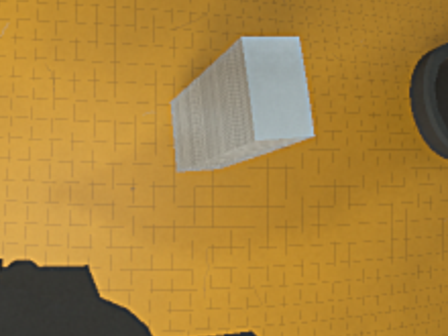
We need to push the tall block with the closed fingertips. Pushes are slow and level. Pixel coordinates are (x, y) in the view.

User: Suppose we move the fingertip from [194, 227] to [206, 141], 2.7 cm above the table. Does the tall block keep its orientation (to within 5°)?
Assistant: Yes.
